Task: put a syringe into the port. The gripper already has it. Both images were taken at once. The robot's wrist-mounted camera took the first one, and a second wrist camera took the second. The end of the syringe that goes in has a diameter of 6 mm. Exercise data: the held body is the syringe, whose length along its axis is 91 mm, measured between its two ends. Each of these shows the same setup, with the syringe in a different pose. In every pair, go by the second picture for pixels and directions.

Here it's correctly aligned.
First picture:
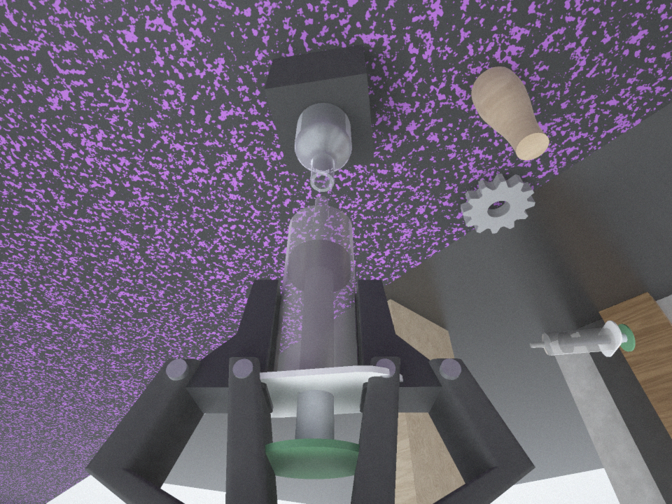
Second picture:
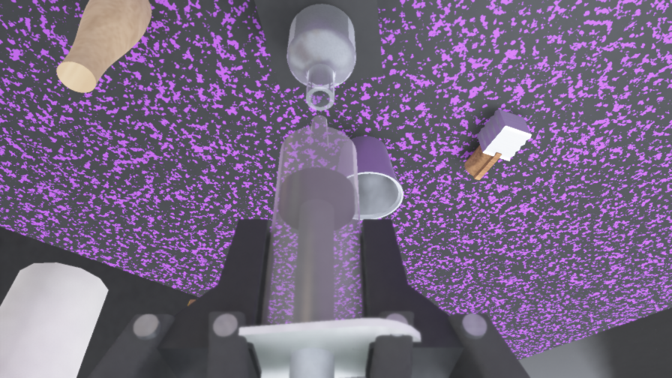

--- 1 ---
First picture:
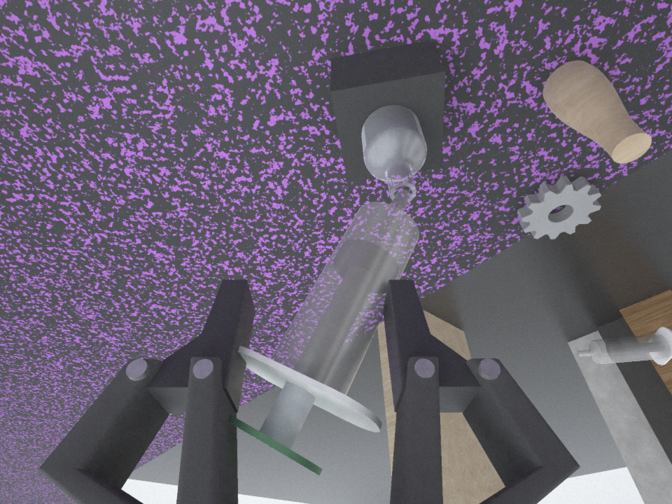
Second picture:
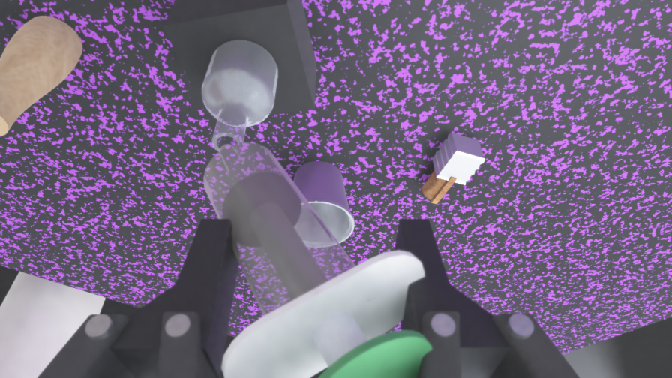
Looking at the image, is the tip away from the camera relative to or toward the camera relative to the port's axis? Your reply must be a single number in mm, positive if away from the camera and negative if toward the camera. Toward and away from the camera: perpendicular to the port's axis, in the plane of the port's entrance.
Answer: 1.1
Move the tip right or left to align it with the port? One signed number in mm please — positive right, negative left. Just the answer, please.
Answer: -0.3
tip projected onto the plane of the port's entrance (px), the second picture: (227, 146)

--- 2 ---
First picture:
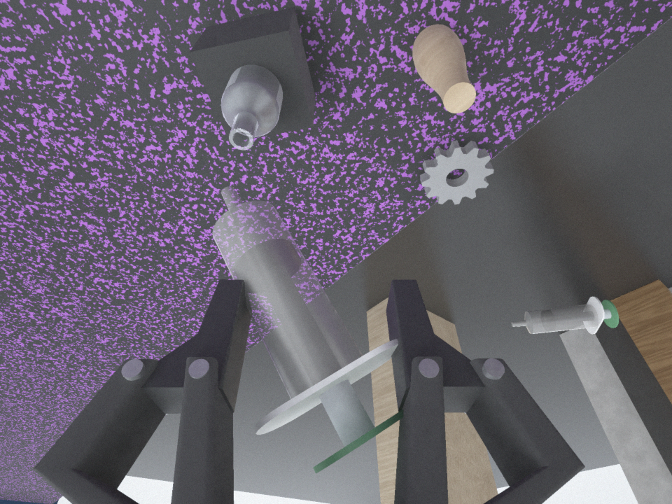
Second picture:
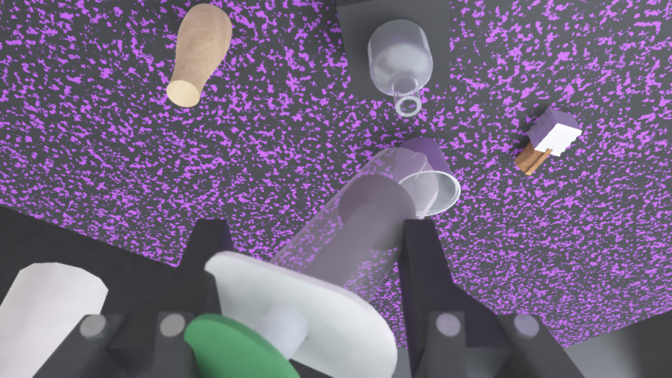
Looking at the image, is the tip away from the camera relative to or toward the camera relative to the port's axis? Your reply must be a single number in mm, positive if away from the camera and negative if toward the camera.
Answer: -2.1
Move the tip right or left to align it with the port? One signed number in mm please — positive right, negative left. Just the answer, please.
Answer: -0.6
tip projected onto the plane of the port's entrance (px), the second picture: (409, 101)

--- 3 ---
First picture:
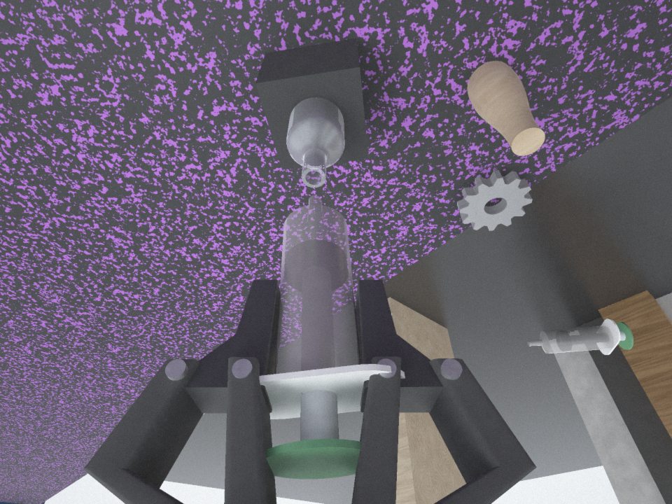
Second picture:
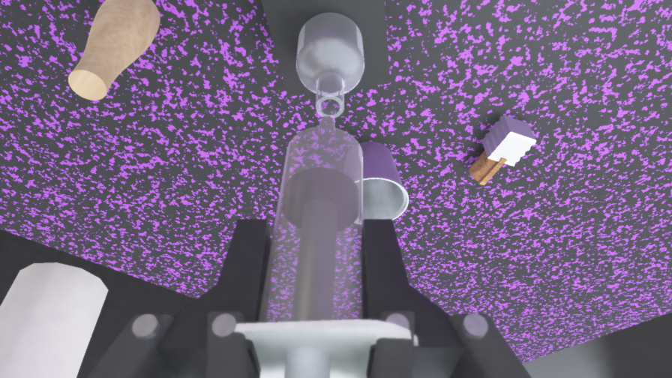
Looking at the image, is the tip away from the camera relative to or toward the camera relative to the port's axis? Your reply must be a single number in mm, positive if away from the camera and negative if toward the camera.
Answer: -2.4
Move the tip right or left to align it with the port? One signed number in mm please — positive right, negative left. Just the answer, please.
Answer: 0.8
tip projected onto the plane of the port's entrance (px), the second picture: (327, 101)
